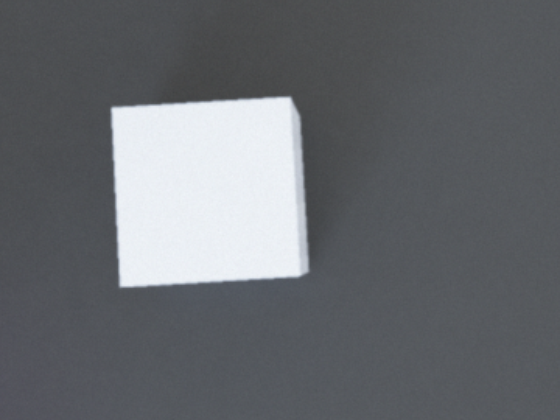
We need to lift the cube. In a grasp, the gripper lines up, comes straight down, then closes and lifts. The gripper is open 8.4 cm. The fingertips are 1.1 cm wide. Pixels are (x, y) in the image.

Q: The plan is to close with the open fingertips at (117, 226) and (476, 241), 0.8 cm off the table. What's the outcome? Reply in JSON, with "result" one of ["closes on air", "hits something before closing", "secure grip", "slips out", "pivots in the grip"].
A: {"result": "secure grip"}
